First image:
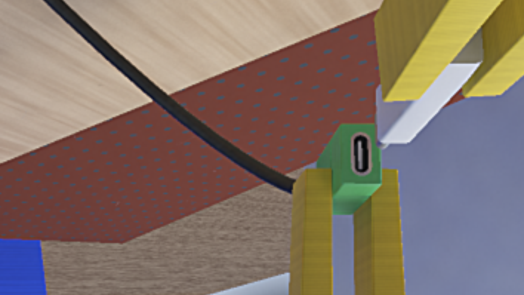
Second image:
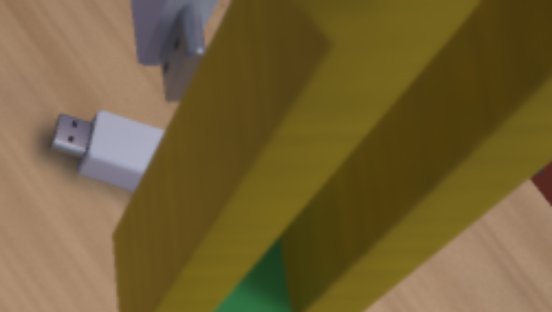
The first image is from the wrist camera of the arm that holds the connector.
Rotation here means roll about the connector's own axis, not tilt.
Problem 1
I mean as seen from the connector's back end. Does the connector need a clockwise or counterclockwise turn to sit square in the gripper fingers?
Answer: counterclockwise
